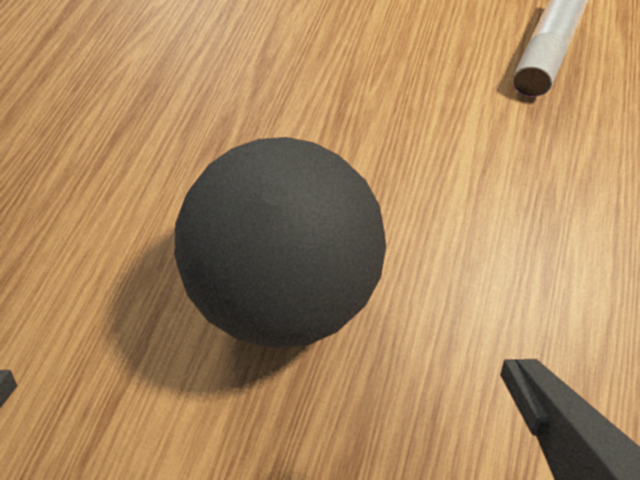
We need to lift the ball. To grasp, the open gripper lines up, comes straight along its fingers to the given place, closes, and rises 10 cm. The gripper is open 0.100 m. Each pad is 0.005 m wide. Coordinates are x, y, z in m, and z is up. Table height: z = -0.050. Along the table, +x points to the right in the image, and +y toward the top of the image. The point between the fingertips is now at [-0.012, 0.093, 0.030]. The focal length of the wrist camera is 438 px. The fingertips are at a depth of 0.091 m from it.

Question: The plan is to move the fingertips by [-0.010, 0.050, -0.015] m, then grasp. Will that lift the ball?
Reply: No.

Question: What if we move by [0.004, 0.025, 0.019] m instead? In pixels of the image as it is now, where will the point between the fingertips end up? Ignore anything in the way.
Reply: [277, 225]

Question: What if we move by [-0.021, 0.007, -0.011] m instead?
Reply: [177, 344]

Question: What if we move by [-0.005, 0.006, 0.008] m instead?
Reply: [233, 333]

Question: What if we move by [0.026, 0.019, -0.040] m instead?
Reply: [364, 321]

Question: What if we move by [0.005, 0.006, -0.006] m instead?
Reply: [287, 346]

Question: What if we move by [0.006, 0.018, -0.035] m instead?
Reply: [298, 318]

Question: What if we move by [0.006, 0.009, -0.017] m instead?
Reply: [293, 339]
